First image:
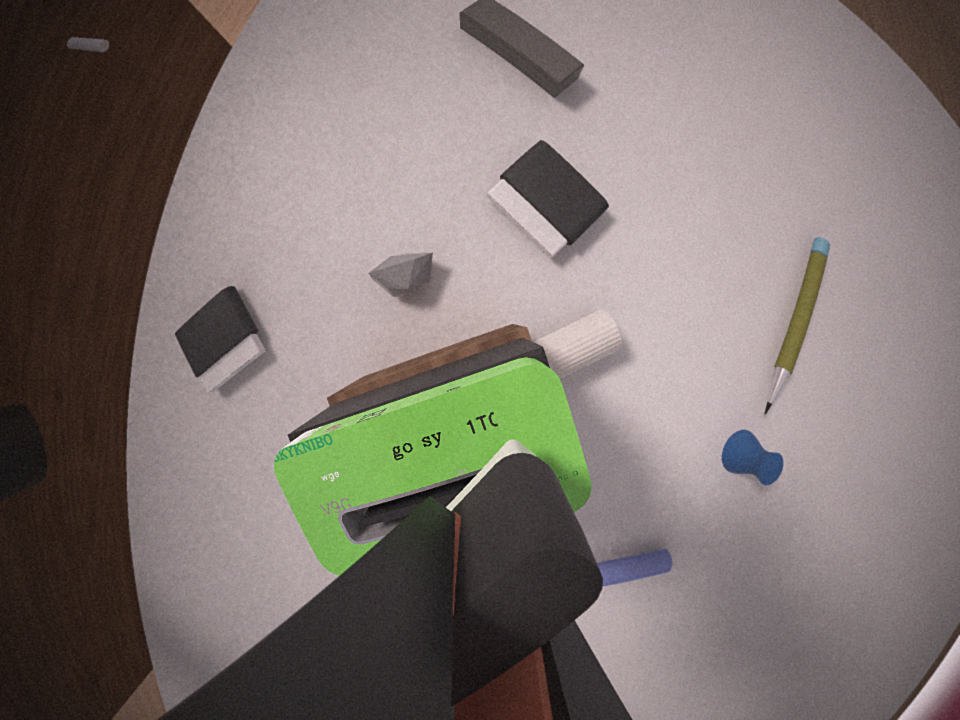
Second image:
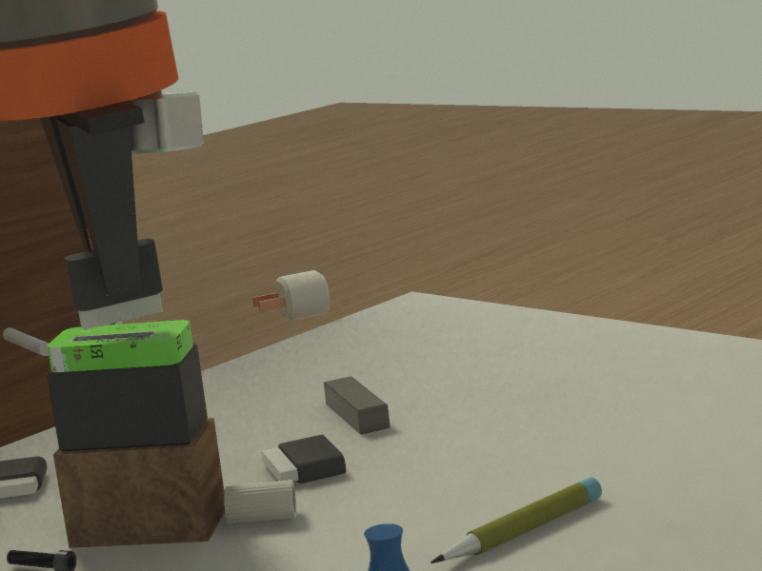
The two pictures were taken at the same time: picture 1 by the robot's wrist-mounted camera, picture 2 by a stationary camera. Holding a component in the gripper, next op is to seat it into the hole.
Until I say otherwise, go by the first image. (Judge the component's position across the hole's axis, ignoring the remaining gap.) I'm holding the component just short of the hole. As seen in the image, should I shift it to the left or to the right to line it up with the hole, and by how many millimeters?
To the left, 4.8 mm

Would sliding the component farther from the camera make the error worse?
No

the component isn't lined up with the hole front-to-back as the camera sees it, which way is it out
forward, toward the camera

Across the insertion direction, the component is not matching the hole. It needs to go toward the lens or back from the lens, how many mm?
Back from the lens, 1.9 mm.

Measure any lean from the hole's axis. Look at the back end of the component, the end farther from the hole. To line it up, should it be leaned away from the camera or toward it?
Toward it

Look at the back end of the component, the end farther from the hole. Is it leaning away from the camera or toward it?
Away

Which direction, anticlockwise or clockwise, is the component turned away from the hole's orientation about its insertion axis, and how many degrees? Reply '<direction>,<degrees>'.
anticlockwise,31

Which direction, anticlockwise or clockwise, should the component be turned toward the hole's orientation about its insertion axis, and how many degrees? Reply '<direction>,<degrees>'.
clockwise,31

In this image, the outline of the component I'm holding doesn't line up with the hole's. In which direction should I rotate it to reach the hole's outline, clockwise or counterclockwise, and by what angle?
Clockwise, 31°.

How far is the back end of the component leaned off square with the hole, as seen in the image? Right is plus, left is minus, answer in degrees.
2°

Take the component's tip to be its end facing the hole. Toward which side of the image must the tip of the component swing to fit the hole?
Right
